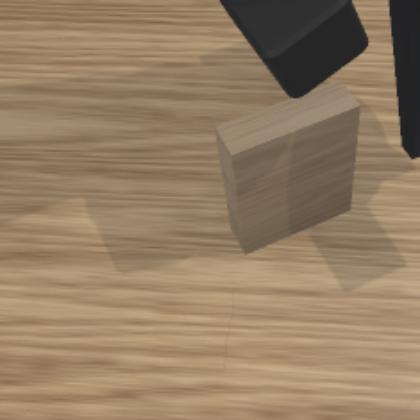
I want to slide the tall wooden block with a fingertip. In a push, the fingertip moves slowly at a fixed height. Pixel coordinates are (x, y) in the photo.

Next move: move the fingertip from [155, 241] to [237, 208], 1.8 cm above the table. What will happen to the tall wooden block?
It slides along with almost no turn.
